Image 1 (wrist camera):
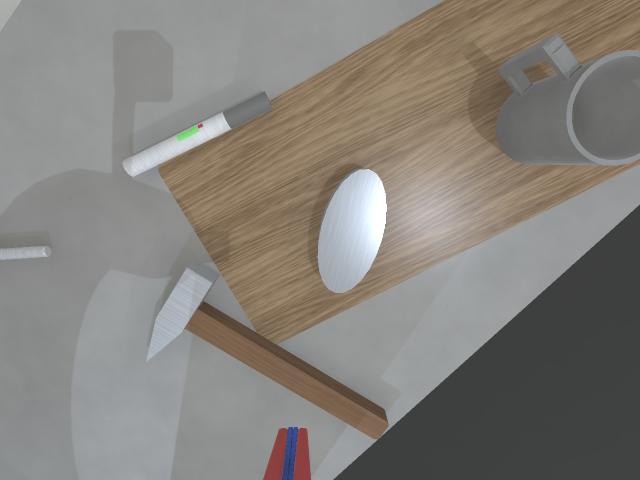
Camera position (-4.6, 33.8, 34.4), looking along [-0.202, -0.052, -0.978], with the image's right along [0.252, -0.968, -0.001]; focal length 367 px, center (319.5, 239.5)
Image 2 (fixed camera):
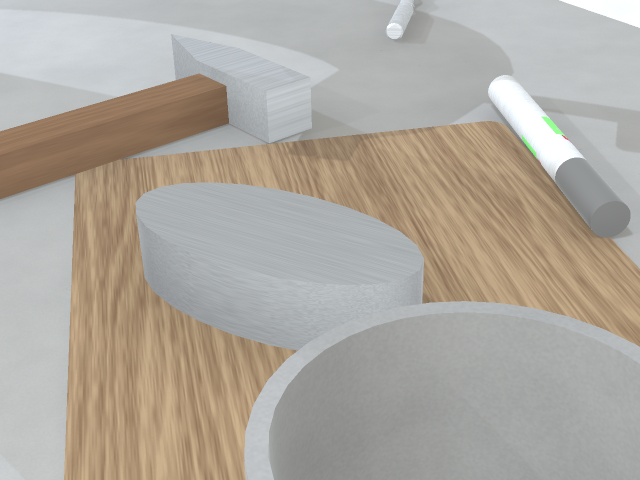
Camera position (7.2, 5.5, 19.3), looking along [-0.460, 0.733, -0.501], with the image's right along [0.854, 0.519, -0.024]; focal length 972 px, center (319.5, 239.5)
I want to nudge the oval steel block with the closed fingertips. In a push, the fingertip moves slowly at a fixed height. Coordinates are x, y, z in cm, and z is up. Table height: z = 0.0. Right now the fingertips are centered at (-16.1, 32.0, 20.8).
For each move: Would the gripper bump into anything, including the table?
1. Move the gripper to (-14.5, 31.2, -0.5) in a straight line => Yes
